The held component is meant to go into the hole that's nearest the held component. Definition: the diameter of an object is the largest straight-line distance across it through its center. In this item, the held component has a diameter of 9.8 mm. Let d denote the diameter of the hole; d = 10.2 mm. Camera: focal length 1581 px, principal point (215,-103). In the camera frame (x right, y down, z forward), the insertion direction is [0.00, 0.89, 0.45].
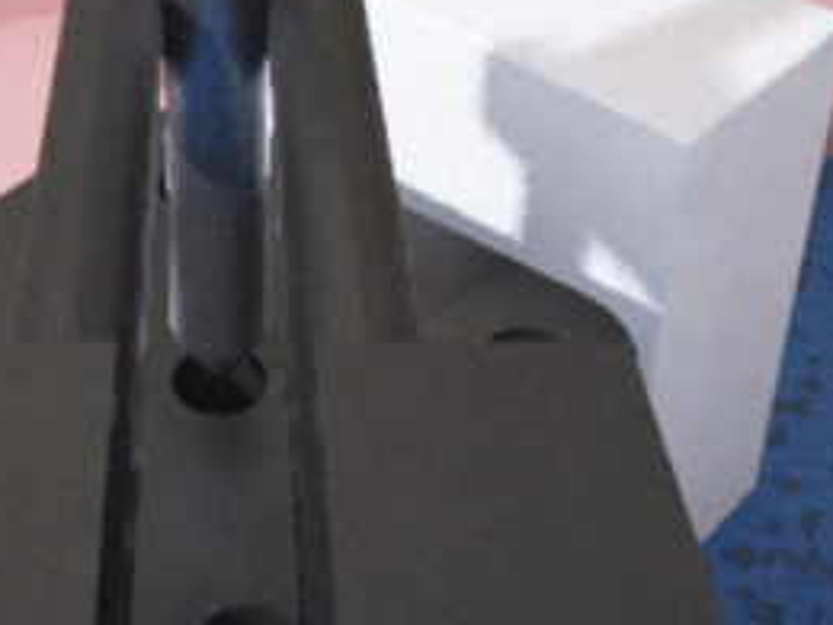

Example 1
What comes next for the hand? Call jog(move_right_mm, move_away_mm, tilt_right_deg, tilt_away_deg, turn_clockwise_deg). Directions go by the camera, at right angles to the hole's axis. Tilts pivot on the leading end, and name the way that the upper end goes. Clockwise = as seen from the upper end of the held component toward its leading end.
jog(-0.1, 0.0, 0, 1, 0)
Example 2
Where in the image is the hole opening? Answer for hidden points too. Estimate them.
(220,379)
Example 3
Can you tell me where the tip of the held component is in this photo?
(220,366)
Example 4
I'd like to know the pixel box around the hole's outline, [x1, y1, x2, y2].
[171, 345, 268, 415]
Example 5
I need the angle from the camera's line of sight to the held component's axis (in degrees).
46 degrees
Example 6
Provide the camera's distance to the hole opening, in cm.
17.2 cm
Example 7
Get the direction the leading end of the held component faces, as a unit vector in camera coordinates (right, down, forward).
[0.01, 0.88, 0.47]
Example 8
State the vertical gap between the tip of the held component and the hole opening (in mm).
1.8 mm
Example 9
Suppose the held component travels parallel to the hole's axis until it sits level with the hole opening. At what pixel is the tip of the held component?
(220,379)
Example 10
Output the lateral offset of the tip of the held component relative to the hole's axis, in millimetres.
0.1 mm
